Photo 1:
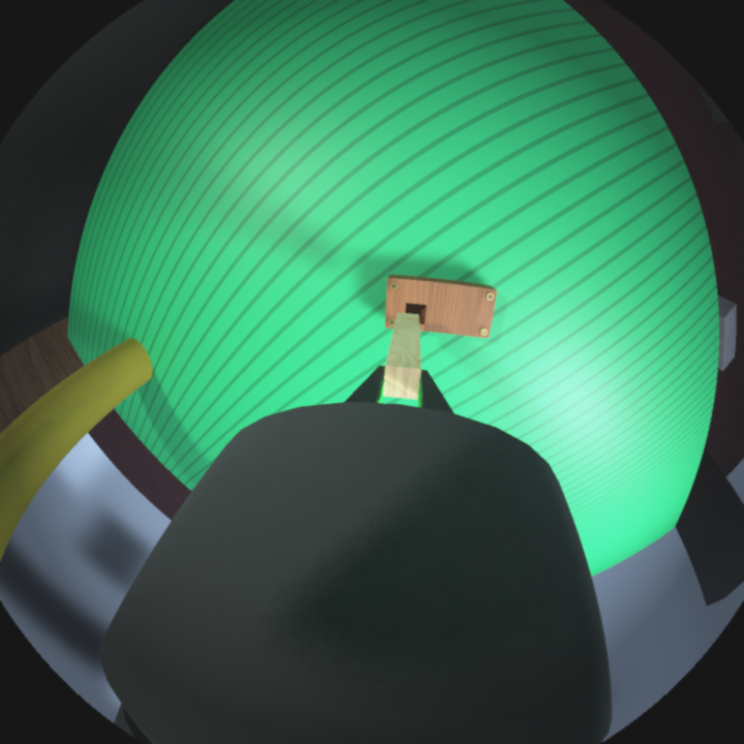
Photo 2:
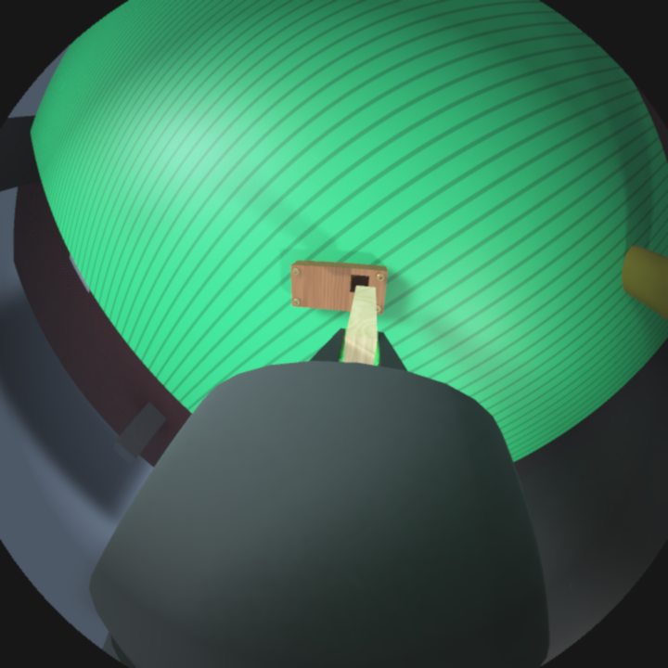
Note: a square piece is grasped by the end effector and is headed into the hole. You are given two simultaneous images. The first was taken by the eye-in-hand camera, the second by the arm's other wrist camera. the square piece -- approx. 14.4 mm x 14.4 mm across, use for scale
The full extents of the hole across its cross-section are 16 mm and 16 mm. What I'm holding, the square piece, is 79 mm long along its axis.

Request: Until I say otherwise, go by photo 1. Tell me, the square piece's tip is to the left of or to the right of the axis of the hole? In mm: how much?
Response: 6 mm left

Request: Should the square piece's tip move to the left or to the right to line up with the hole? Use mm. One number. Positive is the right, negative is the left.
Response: 6

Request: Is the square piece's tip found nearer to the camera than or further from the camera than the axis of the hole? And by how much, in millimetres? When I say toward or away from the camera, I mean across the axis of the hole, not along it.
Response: 1 mm nearer
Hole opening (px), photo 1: (415, 313)
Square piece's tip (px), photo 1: (407, 323)
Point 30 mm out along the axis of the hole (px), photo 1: (415, 325)
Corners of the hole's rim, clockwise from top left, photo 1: (405, 302), (426, 304), (424, 324), (404, 322)
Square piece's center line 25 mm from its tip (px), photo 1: (406, 336)
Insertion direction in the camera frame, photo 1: [0.15, -0.47, 0.87]
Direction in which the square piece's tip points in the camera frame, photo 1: [0.15, -0.47, 0.87]
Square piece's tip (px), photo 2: (365, 295)
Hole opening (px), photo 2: (359, 284)
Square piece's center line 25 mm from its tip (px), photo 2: (364, 307)
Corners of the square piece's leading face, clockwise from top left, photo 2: (356, 285), (375, 287), (373, 305), (355, 303)
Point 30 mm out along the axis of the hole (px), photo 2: (357, 295)
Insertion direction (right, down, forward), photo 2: [0.15, -0.47, 0.87]

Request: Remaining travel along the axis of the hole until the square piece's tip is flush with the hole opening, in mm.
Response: Can't tell exactly from this far: roughly 10 to 32 mm. A closer look would help.
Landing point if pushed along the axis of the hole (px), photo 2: (366, 285)
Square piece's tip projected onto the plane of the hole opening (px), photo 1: (408, 312)

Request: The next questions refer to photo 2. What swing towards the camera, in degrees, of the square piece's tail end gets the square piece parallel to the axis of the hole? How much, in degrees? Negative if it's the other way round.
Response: 0
